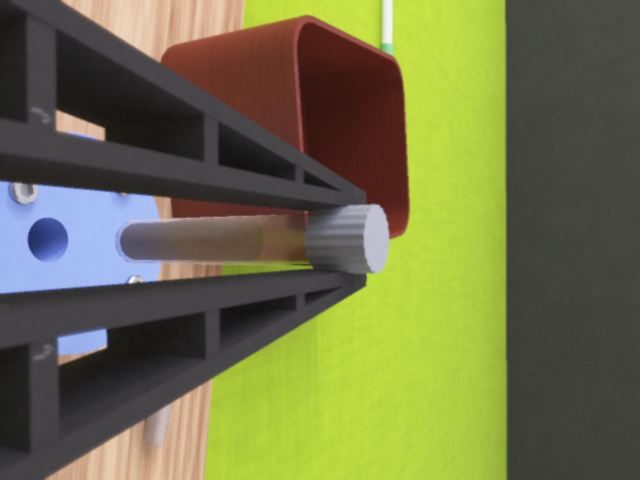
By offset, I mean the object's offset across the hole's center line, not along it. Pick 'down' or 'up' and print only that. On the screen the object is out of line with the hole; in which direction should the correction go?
up
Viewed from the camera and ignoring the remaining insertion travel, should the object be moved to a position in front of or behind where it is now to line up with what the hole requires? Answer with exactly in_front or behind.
in_front
